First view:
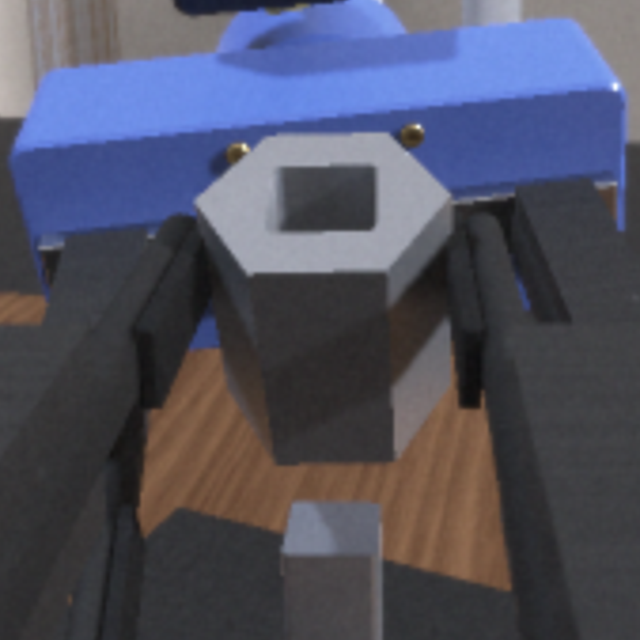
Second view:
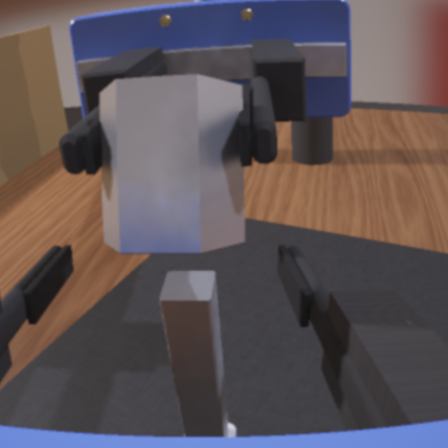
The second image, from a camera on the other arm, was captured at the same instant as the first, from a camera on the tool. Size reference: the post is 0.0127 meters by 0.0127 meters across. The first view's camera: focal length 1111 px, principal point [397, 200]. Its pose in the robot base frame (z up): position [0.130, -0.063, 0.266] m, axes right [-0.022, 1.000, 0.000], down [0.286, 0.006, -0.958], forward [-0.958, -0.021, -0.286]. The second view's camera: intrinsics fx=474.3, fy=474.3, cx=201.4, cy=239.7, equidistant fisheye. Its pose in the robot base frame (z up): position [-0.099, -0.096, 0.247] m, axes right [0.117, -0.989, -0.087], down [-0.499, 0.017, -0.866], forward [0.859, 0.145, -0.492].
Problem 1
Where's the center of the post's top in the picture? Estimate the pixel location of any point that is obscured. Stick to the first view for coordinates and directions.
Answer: [333, 527]
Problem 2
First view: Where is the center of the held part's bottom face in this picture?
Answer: [339, 387]
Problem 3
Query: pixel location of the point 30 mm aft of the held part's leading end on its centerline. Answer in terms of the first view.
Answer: [324, 221]
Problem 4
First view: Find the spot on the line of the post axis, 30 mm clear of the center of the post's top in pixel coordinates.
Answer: [329, 325]
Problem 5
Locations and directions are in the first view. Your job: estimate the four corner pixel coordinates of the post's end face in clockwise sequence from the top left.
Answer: [292, 501], [381, 502], [377, 555], [281, 554]
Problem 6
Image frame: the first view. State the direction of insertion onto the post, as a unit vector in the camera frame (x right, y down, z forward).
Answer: [0.00, 0.96, 0.29]
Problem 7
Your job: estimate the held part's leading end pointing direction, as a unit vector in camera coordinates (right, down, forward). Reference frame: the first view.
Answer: [0.03, 0.79, 0.62]
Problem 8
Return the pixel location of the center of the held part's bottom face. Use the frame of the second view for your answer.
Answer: [172, 243]
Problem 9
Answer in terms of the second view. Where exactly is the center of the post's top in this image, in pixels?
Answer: [188, 285]
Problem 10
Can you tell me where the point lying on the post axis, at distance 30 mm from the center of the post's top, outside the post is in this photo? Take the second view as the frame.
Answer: [174, 173]
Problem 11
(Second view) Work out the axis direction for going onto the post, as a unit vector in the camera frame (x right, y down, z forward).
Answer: [0.09, 0.87, 0.49]
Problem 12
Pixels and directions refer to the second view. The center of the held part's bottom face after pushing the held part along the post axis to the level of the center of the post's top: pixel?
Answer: [181, 305]
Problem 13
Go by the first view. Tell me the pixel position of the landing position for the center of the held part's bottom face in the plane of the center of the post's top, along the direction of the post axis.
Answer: [340, 494]
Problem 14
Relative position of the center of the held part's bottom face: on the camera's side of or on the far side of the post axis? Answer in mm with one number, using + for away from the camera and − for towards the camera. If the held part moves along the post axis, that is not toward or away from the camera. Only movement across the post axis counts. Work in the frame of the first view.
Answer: 8.3
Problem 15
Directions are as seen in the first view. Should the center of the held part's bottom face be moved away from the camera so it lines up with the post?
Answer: No
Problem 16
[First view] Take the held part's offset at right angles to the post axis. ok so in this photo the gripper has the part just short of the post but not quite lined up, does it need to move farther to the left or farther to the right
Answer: farther to the left
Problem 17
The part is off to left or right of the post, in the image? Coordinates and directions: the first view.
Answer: Right
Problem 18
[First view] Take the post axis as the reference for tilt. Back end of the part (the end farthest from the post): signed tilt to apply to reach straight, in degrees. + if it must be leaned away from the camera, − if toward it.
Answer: 21°
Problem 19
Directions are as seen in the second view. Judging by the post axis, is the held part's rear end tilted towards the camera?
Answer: No
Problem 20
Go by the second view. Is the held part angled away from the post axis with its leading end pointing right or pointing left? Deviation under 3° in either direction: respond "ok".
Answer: Left
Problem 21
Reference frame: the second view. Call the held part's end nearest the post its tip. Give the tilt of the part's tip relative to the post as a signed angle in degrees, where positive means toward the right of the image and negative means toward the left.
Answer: -6°
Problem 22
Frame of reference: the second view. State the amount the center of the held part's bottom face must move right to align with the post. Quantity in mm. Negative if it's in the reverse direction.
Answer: 2.3
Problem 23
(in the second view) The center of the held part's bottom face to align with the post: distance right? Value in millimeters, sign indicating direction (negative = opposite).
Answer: 2.3
